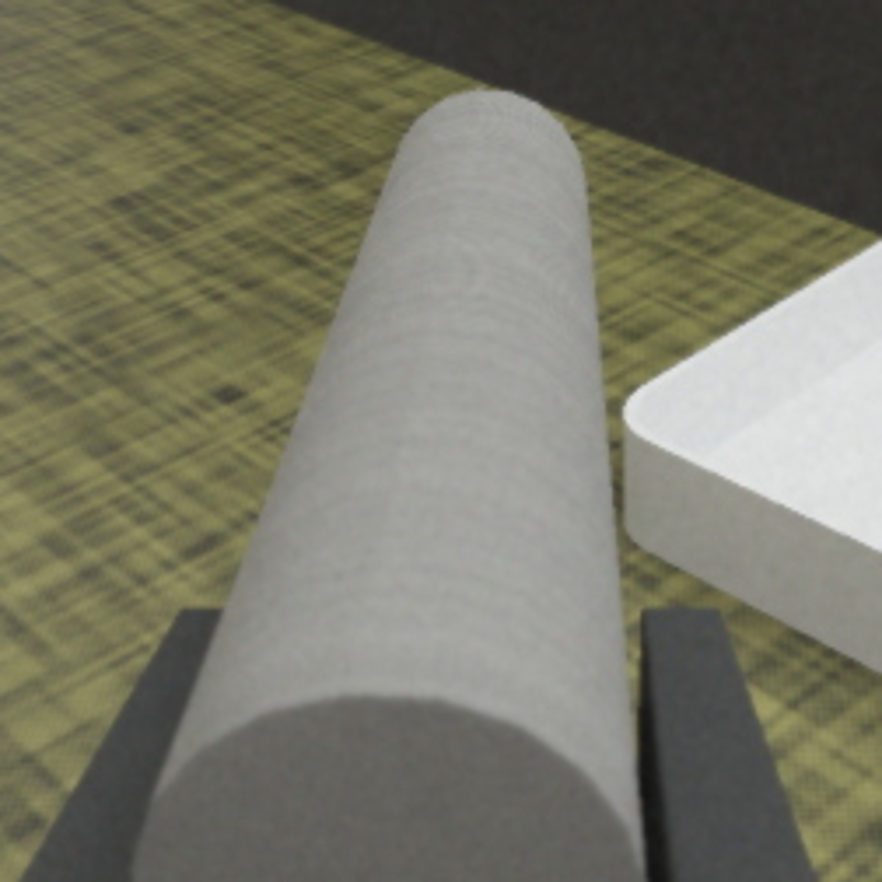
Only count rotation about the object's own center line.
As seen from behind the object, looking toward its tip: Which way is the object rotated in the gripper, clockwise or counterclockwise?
Counterclockwise
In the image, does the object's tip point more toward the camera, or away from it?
Away
